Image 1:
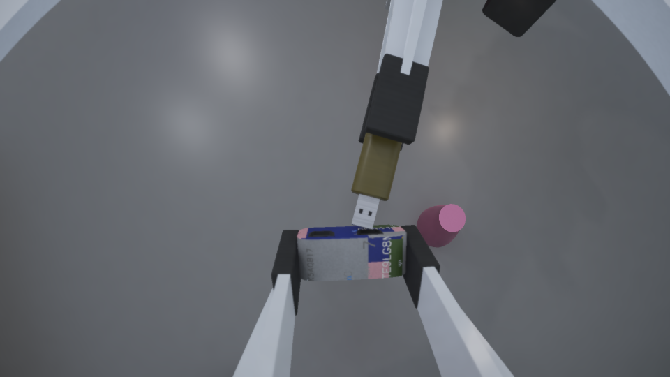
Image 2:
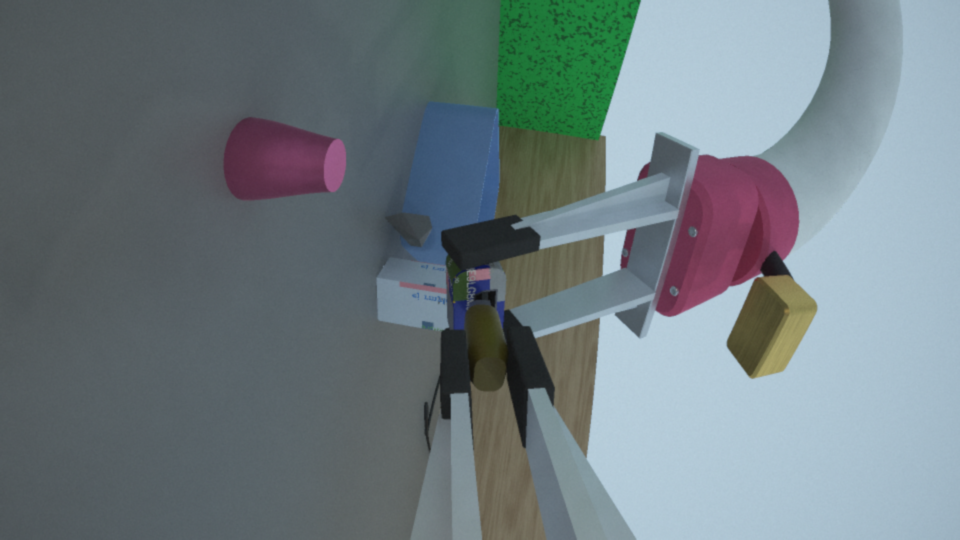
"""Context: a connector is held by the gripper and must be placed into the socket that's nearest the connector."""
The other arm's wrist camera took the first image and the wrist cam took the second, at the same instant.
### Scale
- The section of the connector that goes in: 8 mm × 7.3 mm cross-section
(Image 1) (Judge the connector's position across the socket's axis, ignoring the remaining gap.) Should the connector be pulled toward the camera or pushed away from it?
pulled
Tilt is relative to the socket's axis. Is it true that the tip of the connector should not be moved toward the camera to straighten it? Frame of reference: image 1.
Yes
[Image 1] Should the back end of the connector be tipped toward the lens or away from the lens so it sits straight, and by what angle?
Toward the lens, 11°
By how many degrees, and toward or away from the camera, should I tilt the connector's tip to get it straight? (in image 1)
11 degrees, away from the camera.
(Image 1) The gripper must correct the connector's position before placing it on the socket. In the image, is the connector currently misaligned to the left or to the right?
To the left
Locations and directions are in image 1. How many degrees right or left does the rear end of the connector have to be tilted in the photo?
15° left.
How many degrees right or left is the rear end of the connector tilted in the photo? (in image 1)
15° right.
